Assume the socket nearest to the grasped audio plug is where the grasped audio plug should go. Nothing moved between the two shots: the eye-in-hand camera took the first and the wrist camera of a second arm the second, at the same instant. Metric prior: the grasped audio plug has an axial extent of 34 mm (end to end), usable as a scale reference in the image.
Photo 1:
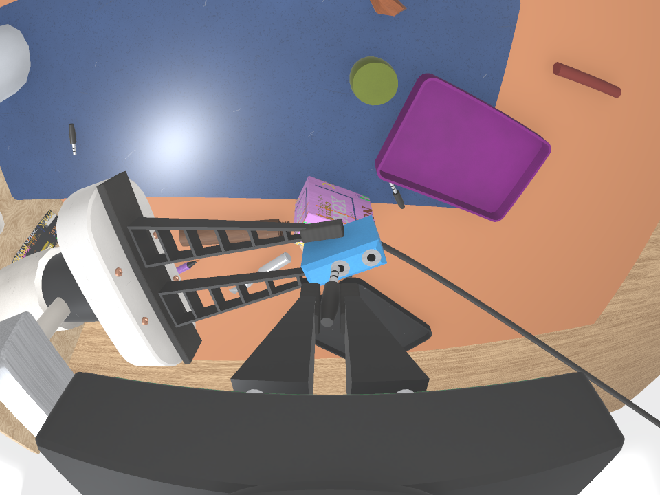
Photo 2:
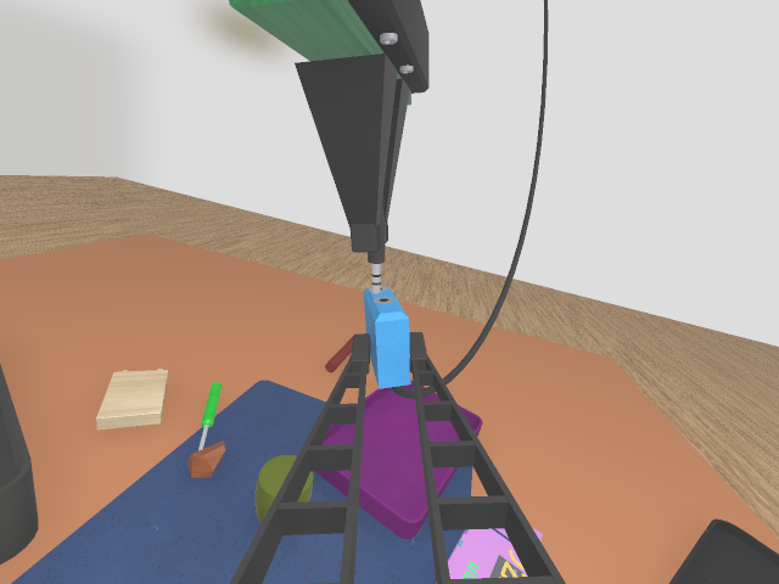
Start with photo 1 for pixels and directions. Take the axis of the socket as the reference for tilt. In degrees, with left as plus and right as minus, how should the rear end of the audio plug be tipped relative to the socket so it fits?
-6°
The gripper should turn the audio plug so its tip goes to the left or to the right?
So the tip goes to the left.
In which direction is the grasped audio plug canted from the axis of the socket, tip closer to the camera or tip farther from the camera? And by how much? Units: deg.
4° closer
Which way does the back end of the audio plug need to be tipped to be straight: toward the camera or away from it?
The back end needs to be tipped toward the camera.
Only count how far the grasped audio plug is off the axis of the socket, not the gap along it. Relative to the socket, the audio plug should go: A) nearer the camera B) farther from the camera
B
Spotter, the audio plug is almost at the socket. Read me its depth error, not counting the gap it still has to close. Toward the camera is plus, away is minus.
+2.6 mm
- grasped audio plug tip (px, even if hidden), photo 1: (335, 267)
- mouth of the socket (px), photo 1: (340, 268)
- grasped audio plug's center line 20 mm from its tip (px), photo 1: (331, 297)
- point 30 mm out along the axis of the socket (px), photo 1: (342, 308)
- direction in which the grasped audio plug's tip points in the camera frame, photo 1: [0.10, -0.52, 0.85]
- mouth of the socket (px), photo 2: (383, 300)
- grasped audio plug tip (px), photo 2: (376, 293)
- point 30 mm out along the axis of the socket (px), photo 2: (380, 227)
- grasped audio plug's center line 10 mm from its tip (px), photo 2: (376, 270)
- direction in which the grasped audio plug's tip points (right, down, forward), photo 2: [-0.02, 0.90, 0.43]
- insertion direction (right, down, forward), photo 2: [0.04, 0.95, 0.32]
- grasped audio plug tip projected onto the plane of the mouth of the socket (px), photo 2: (376, 301)
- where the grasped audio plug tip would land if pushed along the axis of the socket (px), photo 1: (335, 263)
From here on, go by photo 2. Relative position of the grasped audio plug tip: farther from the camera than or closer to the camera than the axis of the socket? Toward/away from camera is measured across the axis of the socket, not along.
closer
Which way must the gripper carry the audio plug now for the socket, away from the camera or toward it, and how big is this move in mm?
Away from the camera, 1.4 mm.
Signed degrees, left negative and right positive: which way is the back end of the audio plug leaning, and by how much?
+3°
